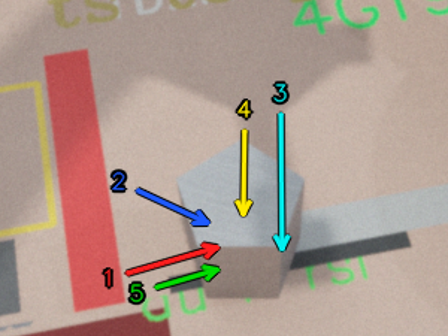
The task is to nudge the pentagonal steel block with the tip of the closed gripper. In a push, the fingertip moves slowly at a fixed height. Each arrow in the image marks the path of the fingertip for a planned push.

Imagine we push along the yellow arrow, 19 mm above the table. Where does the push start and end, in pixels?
From [244, 131] to [243, 213]

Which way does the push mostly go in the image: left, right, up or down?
down

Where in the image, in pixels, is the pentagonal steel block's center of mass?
[241, 227]

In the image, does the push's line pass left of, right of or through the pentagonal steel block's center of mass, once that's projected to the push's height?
Through it

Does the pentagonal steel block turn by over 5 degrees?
No
